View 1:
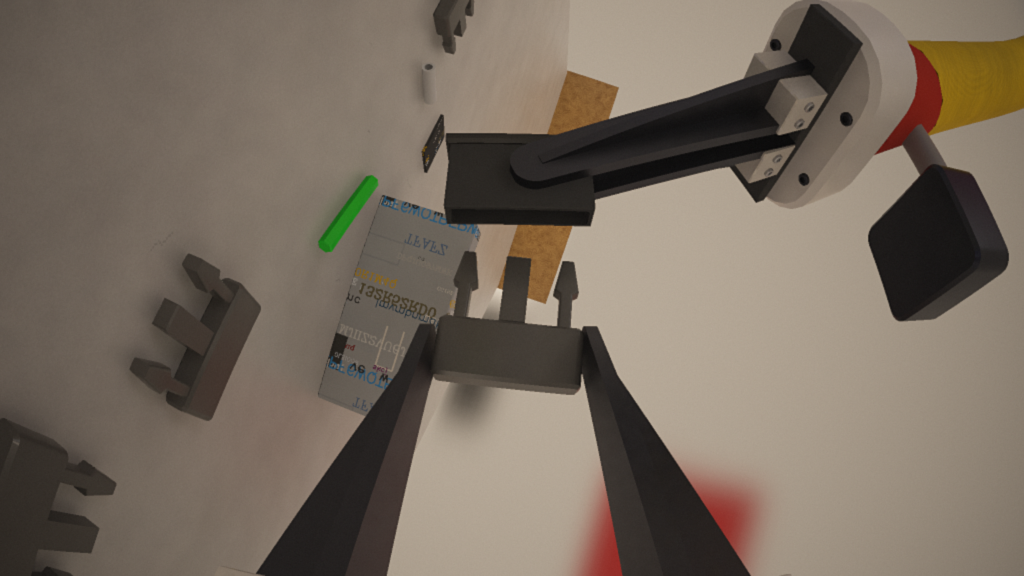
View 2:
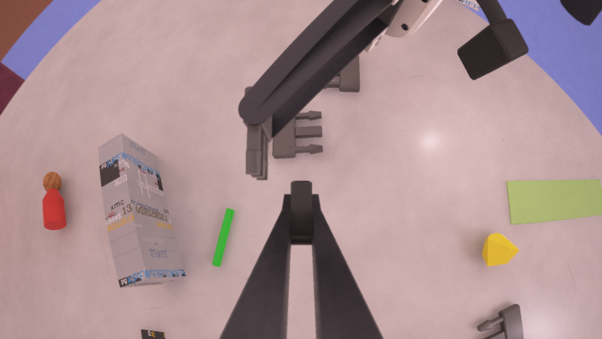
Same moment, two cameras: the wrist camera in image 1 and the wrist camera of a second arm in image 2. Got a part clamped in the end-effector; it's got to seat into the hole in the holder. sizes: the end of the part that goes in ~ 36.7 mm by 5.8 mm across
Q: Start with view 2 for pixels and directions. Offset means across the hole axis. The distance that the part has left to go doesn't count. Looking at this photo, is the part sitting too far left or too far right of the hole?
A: It's sitting too far left.

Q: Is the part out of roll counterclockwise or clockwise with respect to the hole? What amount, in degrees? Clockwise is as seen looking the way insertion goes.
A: 0 degrees

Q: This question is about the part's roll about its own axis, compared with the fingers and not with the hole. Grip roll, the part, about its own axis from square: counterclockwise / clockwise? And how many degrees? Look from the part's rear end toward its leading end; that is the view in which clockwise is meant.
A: 0 degrees

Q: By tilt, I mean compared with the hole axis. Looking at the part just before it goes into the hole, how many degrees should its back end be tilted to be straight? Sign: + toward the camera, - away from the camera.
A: +5°

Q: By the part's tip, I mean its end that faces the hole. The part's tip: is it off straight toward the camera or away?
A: Toward, by 5°.
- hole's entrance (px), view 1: (519, 216)
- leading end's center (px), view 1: (519, 260)
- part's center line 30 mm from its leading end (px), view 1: (508, 355)
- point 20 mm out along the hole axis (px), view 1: (519, 283)
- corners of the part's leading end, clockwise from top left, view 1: (464, 250), (574, 261), (572, 271), (465, 260)
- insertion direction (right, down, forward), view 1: [0.01, -0.90, 0.44]
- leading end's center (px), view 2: (258, 177)
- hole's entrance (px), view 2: (301, 181)
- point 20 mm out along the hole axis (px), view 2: (301, 139)
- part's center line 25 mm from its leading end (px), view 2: (259, 127)
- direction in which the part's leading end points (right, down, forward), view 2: [0.00, 0.99, -0.12]
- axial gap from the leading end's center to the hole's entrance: 1.7 mm
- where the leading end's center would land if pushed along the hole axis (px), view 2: (258, 181)
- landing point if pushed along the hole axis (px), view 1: (519, 255)
